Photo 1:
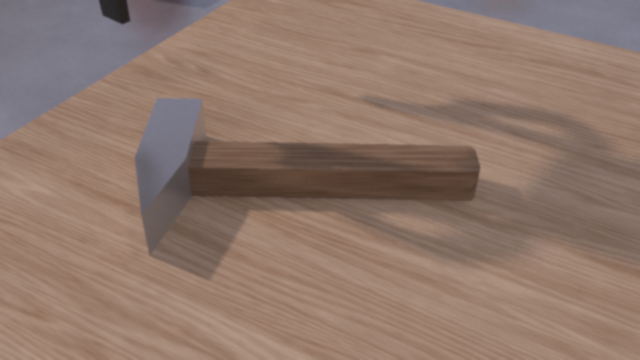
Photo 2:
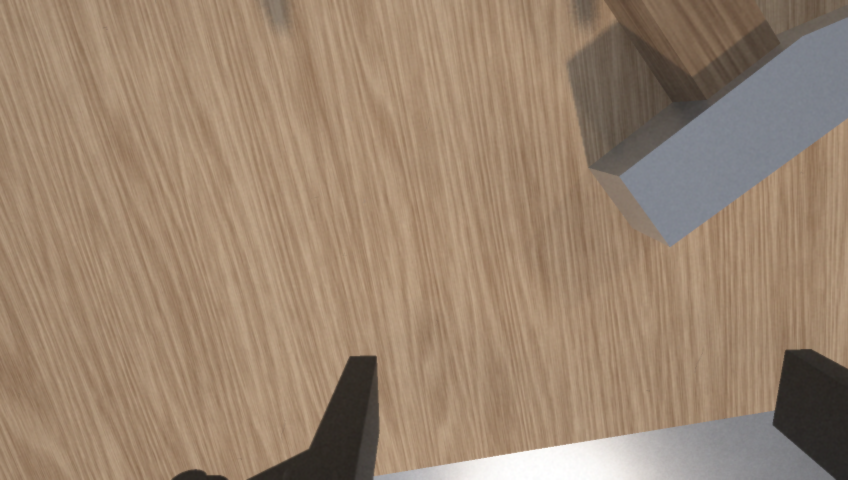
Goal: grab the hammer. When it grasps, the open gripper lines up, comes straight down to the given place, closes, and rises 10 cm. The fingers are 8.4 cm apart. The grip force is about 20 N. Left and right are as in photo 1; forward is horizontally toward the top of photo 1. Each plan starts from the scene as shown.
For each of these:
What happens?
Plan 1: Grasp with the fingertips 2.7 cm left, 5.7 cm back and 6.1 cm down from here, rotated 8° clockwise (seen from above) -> It slips out as the fingers close.
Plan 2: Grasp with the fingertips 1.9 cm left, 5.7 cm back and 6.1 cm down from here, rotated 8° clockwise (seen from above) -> It slips out as the fingers close.
